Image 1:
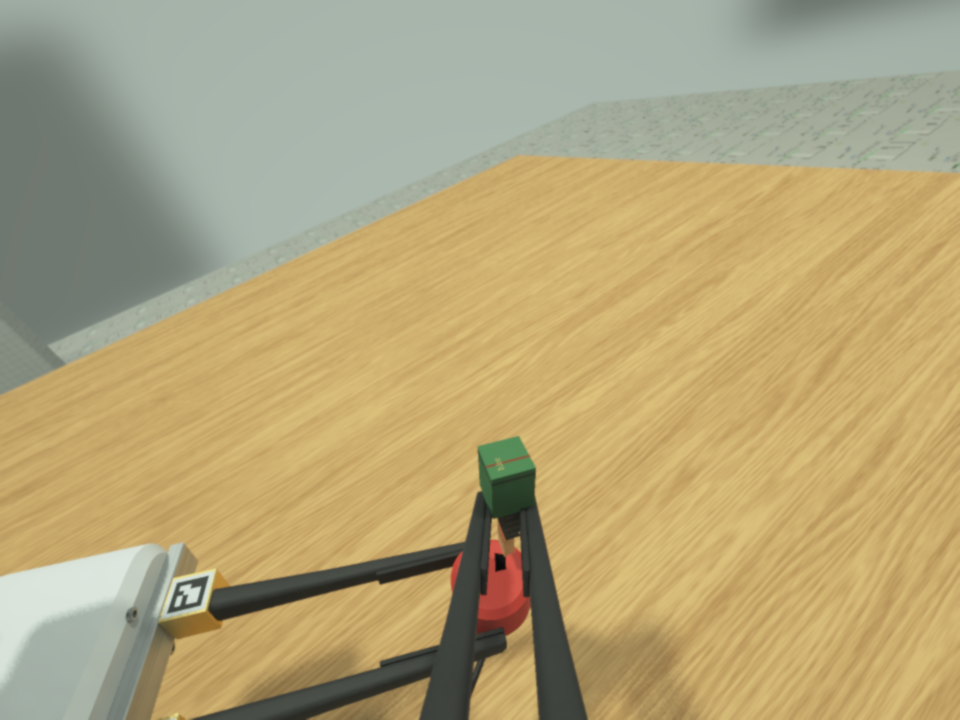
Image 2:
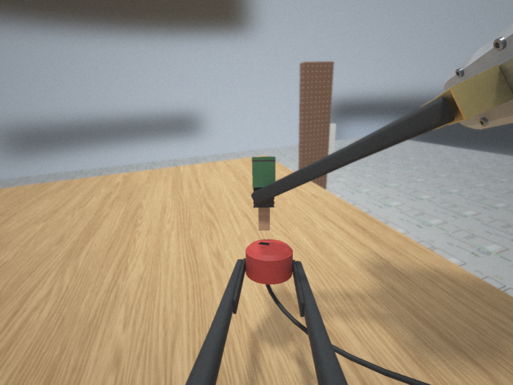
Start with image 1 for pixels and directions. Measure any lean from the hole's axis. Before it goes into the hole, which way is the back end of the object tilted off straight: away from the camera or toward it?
The back end is tilted 1.6° away from the camera.
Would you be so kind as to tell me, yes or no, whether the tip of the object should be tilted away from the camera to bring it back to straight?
Yes
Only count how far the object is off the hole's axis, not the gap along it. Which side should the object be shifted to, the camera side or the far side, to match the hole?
The camera side, 0.8 mm.
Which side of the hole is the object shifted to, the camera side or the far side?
The far side, 0.8 mm.
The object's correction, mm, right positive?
-2.5 mm
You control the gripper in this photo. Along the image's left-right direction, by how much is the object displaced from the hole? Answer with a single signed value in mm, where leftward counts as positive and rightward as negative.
-2.5 mm
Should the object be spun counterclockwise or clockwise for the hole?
Clockwise
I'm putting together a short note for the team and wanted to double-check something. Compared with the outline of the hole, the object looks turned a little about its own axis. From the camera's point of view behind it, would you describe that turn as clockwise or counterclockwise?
Counterclockwise
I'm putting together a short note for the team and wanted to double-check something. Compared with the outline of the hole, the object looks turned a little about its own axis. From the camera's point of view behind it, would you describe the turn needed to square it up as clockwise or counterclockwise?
Clockwise
